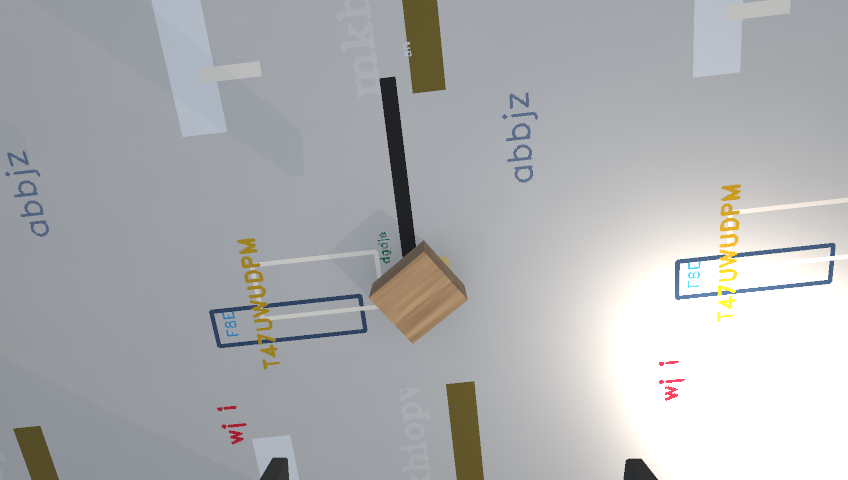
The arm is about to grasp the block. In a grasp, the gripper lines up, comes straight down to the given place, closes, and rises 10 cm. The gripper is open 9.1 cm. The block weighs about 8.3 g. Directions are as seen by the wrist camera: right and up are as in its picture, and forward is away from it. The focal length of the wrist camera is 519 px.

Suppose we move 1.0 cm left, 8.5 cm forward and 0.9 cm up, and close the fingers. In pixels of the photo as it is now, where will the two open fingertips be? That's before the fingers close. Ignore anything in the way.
[317, 368] and [525, 369]

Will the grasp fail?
Yes.

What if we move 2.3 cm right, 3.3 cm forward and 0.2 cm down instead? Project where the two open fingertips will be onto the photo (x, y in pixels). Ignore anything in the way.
[384, 438] and [655, 439]

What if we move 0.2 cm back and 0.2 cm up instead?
[286, 475] and [626, 476]
